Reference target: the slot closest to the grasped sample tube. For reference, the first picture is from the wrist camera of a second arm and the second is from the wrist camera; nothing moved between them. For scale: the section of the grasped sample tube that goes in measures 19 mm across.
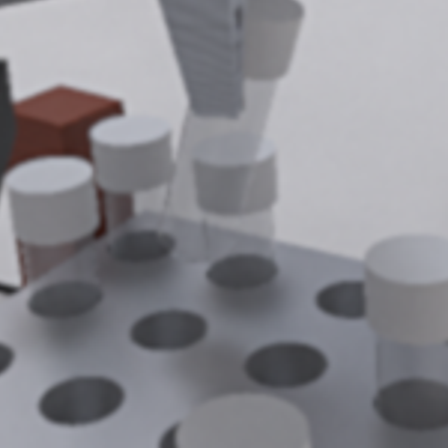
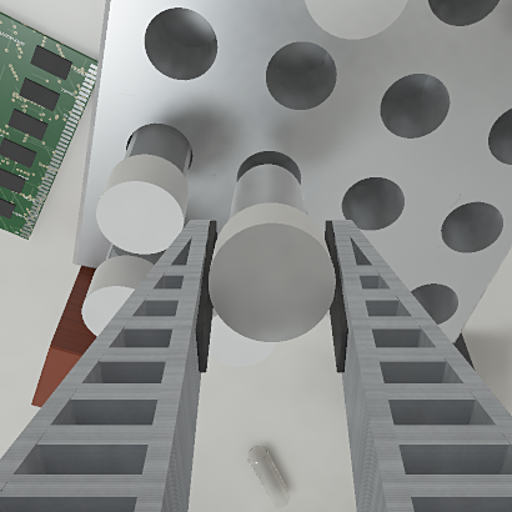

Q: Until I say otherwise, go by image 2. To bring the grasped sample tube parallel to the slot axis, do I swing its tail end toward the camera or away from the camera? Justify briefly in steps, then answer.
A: Leading end at [267, 197]
50 mm back along its center line: [270, 254]
If it were straight, that would be at [268, 318]
The difference has a component of 56.4 px toward the camera
At about 3.73 px/mm, that's 56.4 / 3.73 = 15.1 mm
Its tail end leans asin(15.1 / 50) = 18° that way, so its leading end points away from the camera
So: away
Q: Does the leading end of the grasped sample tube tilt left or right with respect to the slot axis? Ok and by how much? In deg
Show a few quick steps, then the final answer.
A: Leading end at [267, 197]
50 mm back along its center line: [270, 254]
If it were straight, that would be at [268, 318]
The difference has a component of 2.7 px right
At about 4.79 px/mm, that's 2.7 / 4.79 = 0.6 mm
Its tail end leans asin(0.6 / 50) = 1° that way, so its leading end points left
So: left, 1°
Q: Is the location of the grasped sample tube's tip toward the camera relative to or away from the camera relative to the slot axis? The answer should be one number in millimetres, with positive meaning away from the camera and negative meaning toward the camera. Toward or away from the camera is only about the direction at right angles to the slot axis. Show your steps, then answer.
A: Image 2: leading end at [267, 197], slot at [269, 179]
Image 1: leading end at [194, 243], slot at [168, 329]
Let g be the gap along the axis, d the offset away from image 2's camera, and s the offset to the right in image 2
s ≈ -0.3 mm
In image 2 it looks 4.9 mm out along the axis: 0.49 g + 0.87 d = 4.9
In image 1 it looks 20.4 mm out along the axis: 0.86 g + 0.2 d - 0.47 s = 20.4
Solving: g = 25.6 mm, d = -8.8 mm
So: -8.8
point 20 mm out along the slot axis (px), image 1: [162, 260]
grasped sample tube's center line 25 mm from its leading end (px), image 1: [216, 157]
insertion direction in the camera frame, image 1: [0.06, 0.94, 0.34]
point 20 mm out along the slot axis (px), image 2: [269, 213]
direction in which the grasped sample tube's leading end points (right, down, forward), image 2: [-0.01, -0.29, 0.96]
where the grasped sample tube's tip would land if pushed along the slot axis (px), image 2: [267, 154]
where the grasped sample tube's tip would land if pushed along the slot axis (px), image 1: [201, 332]
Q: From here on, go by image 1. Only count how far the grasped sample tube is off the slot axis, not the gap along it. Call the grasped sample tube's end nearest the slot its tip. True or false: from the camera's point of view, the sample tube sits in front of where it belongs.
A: True
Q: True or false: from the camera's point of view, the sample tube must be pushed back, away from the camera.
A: True
